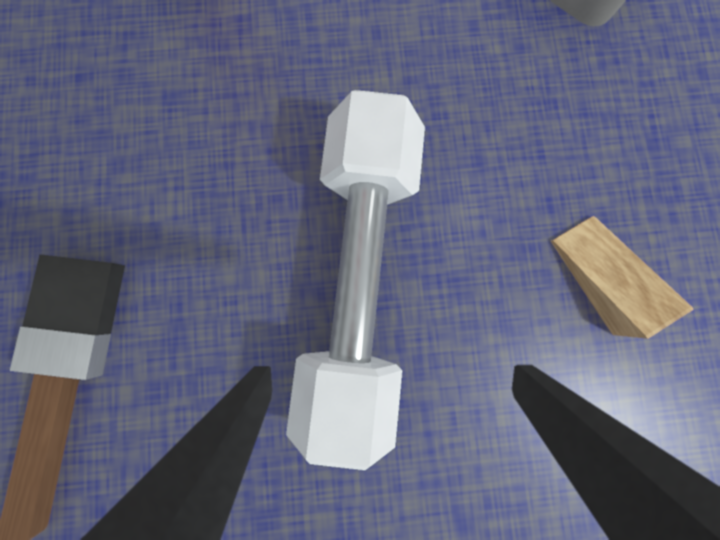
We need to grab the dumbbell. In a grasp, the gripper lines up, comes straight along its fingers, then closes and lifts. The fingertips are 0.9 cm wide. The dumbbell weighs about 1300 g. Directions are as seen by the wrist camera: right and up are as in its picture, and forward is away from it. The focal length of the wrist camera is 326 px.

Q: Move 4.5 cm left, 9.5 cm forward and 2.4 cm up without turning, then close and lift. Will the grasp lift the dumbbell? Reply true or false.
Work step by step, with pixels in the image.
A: Open fingertips: (236, 280) and (354, 280)
Their height above the table: 3.0 cm
Way in: a finger hits the dumbbell at (357, 290).
Answer: false

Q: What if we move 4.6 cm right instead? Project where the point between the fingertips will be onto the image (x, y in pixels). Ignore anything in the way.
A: (559, 378)

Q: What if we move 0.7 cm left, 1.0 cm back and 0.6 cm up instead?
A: (367, 368)

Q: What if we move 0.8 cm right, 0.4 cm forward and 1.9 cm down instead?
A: (418, 440)

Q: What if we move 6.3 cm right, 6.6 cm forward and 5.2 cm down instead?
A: (510, 441)

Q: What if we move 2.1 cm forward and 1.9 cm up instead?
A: (386, 302)
